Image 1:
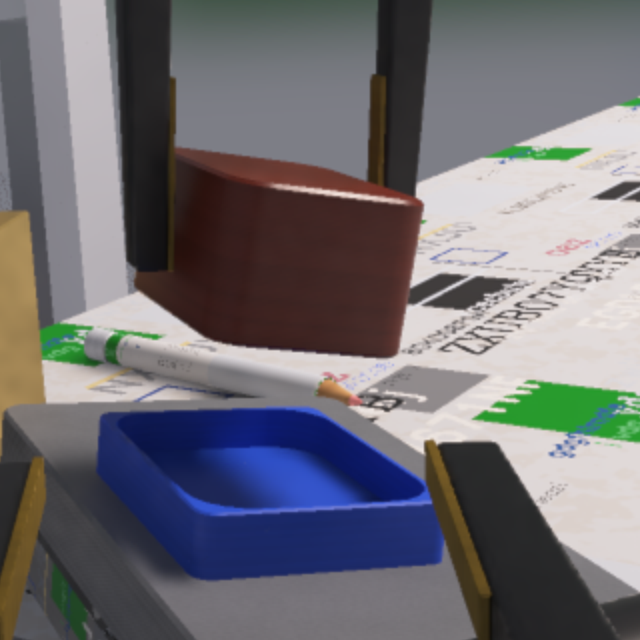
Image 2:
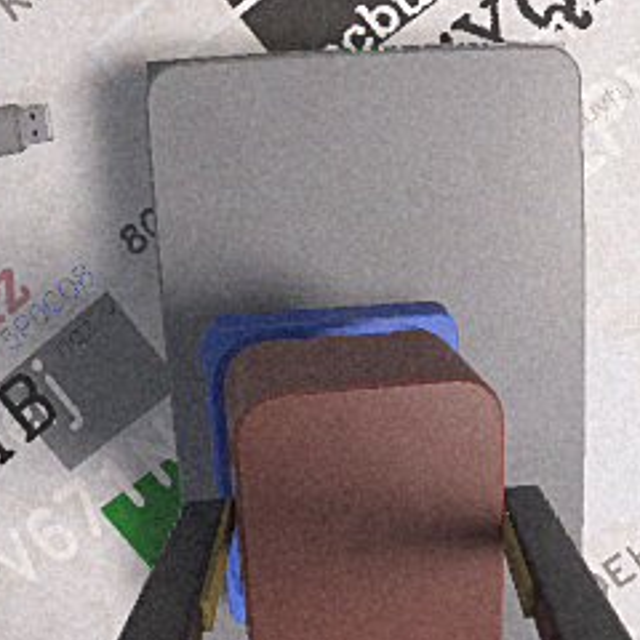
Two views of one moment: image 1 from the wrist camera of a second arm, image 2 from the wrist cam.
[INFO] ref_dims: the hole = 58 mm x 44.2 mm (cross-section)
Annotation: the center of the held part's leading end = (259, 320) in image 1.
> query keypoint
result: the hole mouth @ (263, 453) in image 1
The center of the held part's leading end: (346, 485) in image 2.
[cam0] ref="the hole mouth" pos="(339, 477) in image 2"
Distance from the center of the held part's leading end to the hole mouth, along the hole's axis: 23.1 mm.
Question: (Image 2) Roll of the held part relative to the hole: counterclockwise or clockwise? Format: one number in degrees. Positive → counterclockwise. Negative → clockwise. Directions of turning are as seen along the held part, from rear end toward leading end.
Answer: -1

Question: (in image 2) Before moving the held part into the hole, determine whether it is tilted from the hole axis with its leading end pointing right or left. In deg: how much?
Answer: 5 degrees left

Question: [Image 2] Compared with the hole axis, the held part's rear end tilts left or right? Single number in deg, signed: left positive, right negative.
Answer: -5

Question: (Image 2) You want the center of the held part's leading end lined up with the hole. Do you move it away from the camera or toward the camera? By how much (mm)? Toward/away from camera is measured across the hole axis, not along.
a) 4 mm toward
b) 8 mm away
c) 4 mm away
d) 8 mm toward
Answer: b

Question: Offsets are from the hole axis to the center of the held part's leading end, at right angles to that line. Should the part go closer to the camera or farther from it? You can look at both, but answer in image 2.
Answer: Farther

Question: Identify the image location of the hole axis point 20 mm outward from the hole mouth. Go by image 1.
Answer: (272, 346)

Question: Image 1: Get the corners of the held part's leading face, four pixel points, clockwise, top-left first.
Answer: (128, 284), (296, 301), (406, 361), (214, 344)

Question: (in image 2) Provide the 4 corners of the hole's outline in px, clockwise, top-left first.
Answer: (207, 336), (451, 319), (458, 603), (236, 620)

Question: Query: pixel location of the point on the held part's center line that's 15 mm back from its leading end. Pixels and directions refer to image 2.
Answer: (361, 521)

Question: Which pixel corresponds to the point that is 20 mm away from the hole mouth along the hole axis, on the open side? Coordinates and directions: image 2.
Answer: (345, 520)

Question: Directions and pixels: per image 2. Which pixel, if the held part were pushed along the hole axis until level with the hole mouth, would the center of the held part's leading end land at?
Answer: (339, 438)

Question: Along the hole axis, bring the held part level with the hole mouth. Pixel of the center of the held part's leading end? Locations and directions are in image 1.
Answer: (250, 440)
